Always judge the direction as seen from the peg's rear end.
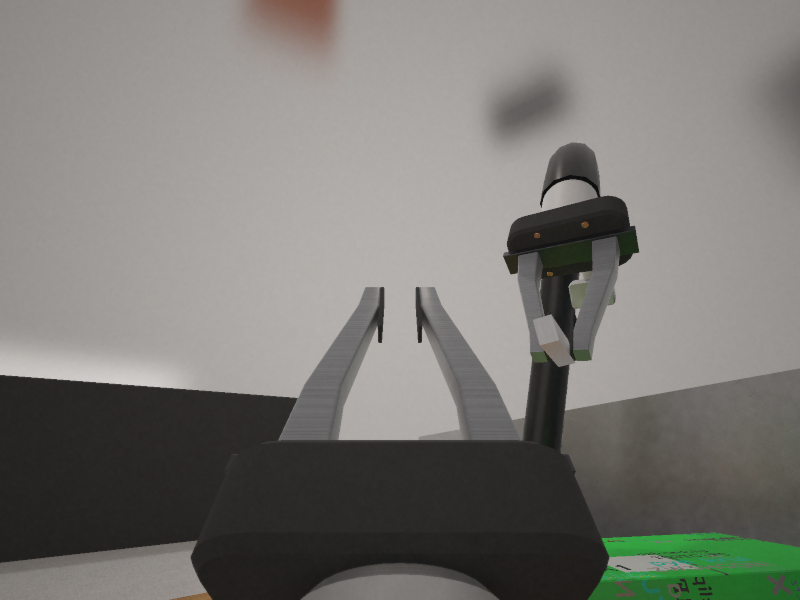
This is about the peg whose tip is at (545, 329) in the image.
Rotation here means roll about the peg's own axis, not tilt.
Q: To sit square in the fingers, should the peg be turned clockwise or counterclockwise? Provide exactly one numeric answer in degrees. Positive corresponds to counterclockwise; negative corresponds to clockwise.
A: 13

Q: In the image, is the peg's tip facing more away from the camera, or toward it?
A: toward
